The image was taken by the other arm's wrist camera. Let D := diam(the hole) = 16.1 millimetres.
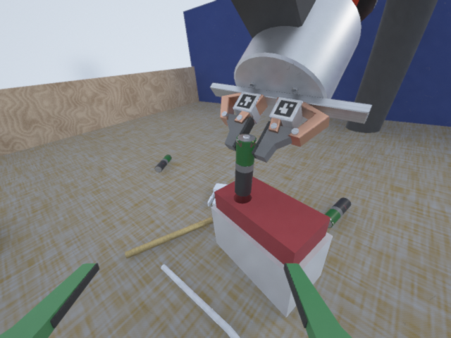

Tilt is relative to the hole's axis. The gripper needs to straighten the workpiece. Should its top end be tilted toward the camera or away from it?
away
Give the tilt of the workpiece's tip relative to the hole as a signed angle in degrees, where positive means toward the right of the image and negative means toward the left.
-4.7°
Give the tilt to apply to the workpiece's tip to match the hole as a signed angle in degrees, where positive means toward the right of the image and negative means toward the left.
+4.7°
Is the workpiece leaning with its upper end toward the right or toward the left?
Its upper end is leaning toward the right.
